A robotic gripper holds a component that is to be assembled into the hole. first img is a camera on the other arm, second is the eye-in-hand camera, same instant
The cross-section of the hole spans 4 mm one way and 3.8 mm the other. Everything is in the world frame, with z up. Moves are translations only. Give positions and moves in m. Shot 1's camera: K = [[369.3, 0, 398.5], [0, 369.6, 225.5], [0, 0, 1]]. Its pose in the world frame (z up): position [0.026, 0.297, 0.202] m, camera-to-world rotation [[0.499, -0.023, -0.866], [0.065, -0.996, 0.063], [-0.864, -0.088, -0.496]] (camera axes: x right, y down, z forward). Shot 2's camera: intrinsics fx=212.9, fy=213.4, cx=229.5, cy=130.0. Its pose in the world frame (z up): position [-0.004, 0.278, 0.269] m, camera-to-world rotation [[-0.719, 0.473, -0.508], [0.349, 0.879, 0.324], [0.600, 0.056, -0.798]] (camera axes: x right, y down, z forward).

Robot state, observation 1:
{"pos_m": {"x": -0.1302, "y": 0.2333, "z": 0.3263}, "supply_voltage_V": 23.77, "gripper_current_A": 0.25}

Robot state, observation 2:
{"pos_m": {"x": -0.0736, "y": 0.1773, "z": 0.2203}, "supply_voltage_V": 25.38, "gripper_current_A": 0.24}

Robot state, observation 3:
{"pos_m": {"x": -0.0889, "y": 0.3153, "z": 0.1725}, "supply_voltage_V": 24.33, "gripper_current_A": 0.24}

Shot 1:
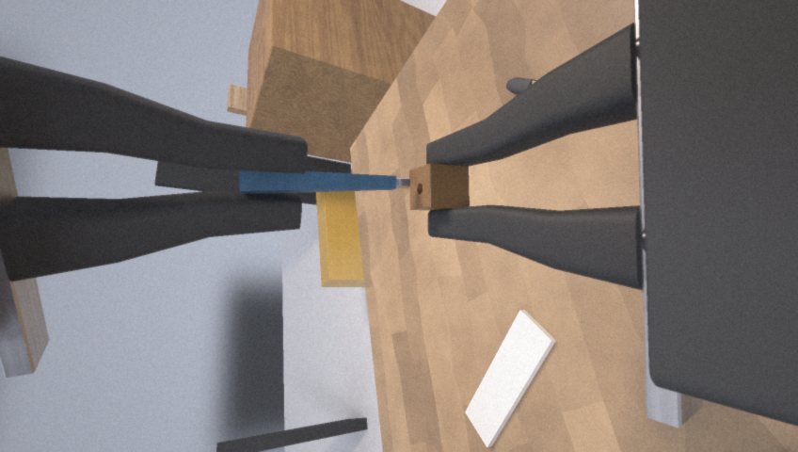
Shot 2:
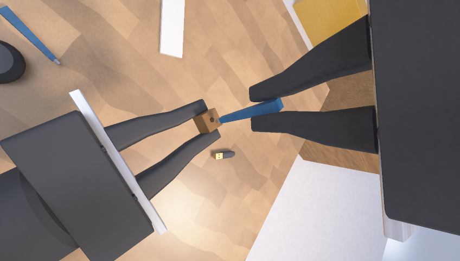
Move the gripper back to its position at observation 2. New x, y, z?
{"x": -0.0736, "y": 0.1773, "z": 0.2203}
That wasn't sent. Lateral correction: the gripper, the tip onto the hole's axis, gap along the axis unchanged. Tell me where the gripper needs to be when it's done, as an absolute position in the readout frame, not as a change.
{"x": -0.0878, "y": 0.3135, "z": 0.1723}
